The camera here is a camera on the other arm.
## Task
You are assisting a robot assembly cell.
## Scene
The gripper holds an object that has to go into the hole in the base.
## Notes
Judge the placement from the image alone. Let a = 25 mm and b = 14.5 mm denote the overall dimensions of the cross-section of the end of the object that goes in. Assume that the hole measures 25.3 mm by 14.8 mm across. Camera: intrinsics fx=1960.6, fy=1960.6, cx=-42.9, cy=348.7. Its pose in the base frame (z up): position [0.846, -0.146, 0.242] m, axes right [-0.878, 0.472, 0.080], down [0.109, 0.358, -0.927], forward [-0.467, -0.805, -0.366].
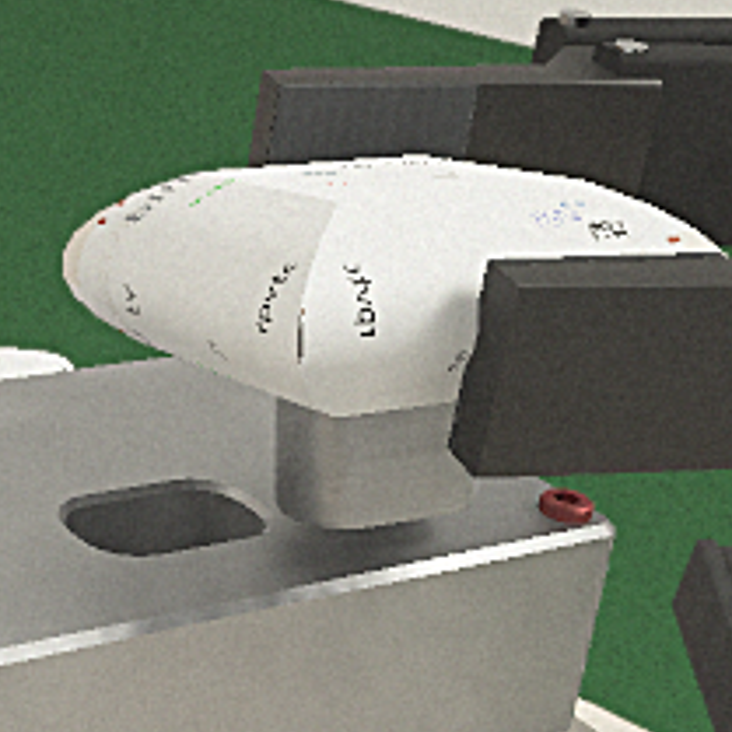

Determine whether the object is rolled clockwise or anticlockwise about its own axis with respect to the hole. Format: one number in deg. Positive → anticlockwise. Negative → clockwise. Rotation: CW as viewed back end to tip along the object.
-6

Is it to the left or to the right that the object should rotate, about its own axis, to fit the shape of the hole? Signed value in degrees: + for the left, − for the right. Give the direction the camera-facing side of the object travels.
-6

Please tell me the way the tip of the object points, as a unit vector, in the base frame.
[-0.01, 0.20, -0.98]

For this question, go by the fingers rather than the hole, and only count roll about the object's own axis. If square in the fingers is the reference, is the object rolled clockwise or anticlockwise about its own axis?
Anticlockwise

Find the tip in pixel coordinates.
(375, 506)

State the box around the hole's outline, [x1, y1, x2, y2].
[66, 482, 266, 552]

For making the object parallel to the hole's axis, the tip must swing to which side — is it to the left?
Yes

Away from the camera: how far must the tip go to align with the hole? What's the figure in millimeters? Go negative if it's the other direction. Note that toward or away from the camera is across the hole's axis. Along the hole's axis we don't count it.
-5

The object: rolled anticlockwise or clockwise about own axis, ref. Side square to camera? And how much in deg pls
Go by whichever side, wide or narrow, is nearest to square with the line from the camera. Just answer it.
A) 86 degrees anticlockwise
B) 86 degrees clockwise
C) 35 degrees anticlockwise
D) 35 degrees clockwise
C

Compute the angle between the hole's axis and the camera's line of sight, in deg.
64 degrees

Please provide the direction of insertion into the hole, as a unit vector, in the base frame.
[0.00, 0.00, -1.00]

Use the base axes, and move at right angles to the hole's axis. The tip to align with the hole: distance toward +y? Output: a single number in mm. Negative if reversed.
-12

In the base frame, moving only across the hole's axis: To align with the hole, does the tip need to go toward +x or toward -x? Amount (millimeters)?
+x, 22 mm

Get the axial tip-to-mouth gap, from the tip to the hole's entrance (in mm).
3 mm

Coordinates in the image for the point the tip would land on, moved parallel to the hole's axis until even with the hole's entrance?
(371, 530)

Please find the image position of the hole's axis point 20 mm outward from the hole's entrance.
(186, 365)

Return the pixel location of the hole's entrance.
(166, 515)

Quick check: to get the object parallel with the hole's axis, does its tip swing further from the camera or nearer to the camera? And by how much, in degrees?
Further, 8 degrees

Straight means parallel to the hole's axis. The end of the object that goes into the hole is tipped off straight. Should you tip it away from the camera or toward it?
away

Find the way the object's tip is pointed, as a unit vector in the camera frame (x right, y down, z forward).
[0.02, 0.98, 0.21]
